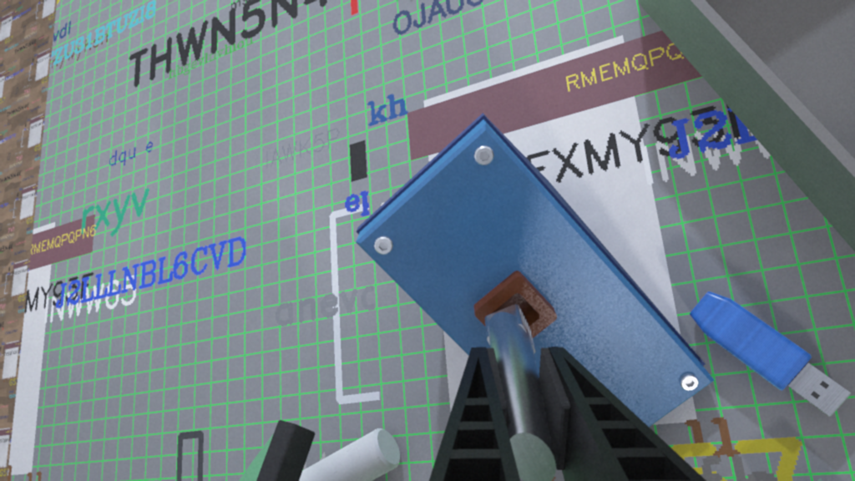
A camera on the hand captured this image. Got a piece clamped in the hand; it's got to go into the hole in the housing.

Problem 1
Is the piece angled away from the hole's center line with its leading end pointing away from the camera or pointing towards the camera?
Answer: towards
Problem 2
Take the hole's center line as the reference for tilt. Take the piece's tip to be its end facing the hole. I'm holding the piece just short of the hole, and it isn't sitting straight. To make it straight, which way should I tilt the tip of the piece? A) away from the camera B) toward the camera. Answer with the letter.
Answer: A
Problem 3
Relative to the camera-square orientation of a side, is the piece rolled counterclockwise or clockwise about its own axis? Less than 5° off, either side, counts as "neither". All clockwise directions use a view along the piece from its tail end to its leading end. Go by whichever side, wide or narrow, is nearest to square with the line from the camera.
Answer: counterclockwise
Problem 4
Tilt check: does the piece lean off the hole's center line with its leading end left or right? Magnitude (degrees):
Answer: 1° right
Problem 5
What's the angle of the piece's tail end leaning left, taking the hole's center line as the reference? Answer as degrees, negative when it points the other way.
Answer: +1
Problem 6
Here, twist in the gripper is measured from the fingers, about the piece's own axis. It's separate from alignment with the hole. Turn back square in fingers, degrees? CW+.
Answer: +27°
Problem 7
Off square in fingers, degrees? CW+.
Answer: -27°
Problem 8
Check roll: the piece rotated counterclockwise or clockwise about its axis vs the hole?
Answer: clockwise
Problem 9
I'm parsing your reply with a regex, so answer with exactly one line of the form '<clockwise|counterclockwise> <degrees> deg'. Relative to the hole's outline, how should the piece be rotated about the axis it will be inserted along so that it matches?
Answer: counterclockwise 17 deg
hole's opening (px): [515, 315]
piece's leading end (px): [507, 323]
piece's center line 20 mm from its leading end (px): [515, 368]
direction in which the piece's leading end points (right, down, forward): [0.02, -0.40, 0.92]
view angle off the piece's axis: 31°
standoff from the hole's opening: 5.1 mm
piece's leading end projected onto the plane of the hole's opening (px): [505, 315]
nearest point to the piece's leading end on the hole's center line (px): [517, 323]
